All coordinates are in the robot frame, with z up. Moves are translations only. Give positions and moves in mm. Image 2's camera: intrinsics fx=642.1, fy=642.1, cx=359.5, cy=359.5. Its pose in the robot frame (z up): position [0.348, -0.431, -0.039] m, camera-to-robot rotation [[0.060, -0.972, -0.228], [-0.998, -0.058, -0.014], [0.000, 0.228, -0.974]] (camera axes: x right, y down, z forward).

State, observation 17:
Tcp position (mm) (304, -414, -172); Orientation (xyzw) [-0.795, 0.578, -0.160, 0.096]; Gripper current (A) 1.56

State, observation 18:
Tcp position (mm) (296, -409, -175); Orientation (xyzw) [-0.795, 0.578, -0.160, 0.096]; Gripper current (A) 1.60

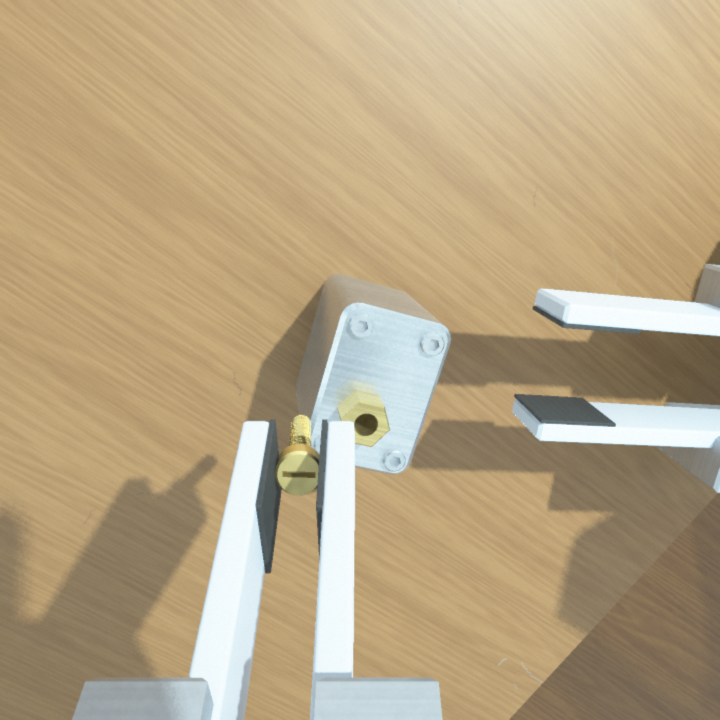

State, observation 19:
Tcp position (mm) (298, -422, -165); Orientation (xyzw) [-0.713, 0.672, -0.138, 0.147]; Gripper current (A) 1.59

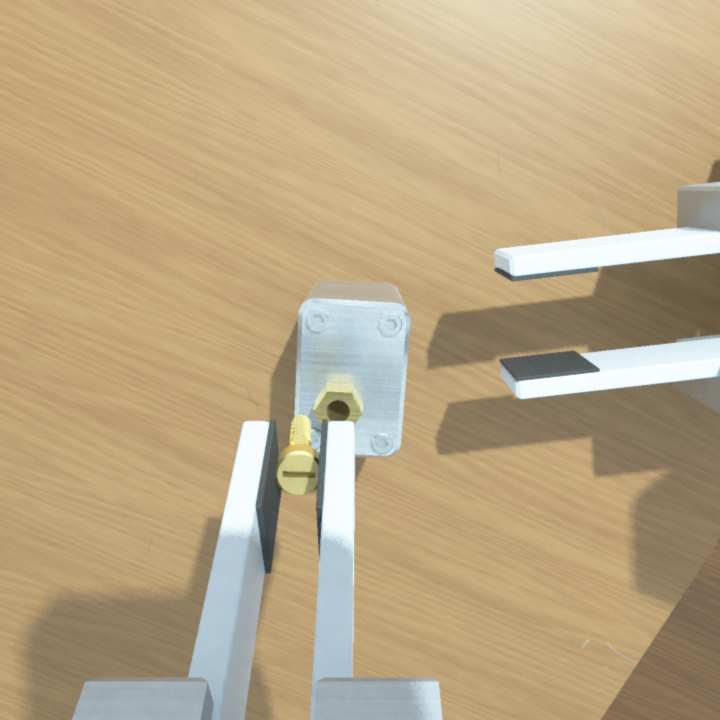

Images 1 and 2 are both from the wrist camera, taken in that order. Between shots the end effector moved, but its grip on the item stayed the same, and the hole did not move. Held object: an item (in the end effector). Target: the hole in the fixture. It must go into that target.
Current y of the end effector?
-422
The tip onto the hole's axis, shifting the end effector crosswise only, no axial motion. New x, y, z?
(298, -431, -165)
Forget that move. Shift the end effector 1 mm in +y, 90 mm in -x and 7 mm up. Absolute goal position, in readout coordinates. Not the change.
(208, -421, -158)
